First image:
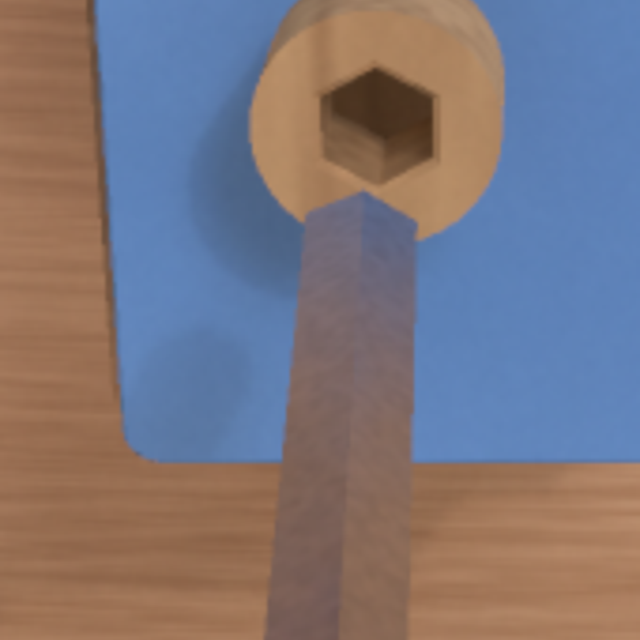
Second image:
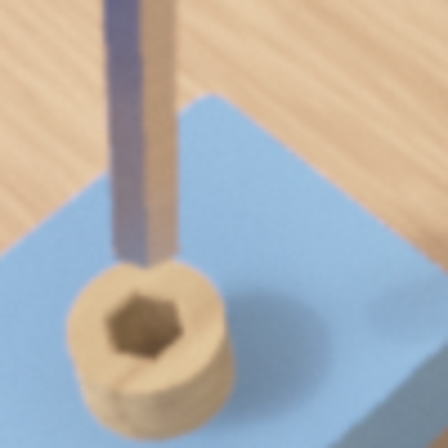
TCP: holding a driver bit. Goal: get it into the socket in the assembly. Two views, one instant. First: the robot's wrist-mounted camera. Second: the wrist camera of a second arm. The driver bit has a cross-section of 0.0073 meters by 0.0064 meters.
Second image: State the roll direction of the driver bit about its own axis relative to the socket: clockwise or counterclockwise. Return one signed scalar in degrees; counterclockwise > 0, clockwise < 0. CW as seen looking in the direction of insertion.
-7
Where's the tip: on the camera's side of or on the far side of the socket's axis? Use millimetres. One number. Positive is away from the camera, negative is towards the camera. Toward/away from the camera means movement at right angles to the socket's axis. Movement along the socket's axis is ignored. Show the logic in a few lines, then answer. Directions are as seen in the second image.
The second image: tip at [145, 245], socket at [145, 324]
The first image: tip at [359, 239], socket at [376, 130]
Let g be the gap along the axis, d the offset away from the second image's camera, and s the offset to the right in the second image
s ≈ 1.9 mm
In the second image it looks 7.3 mm out along the axis: 0.55 g + 0.84 d - 0.01 s = 7.3
In the first image it looks 0.2 mm across the axis (right is positive): 0.95 d - 0.32 s = 0.2
Solving: g = 12.0 mm, d = 0.9 mm
So: 0.9
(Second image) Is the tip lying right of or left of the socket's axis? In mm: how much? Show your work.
Tip at [145, 245], socket at [145, 324]
Gap along the axis ≈ 12.1 mm
Pushed straight in, it lands at [162, 312]
Its miss has a component of 18.8 px right
Scale that way ≈ 10.11 px/mm
Offset = 18.8 / 10.11 = 1.9 mm
So: 1.9 mm right
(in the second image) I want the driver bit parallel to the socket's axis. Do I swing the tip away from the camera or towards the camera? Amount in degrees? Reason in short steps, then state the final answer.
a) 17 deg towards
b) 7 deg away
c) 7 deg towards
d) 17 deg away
Tip at [145, 245]
30 mm back along its center line: [138, 15]
If it were straight, that would be at [97, 54]
The difference has a component of 32.4 px away from the camera
At about 8.8 px/mm, that's 32.4 / 8.8 = 3.7 mm
Its back end leans asin(3.7 / 30) = 7° that way, so its tip points towards the camera
So: b
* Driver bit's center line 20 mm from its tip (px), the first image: [345, 467]
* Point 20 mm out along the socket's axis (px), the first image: [351, 264]
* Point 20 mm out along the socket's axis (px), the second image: [116, 211]
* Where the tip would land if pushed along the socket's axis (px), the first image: [373, 160]
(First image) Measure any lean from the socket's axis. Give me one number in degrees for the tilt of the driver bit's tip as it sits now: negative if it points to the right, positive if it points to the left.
+4°
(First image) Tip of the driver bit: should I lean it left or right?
Right.
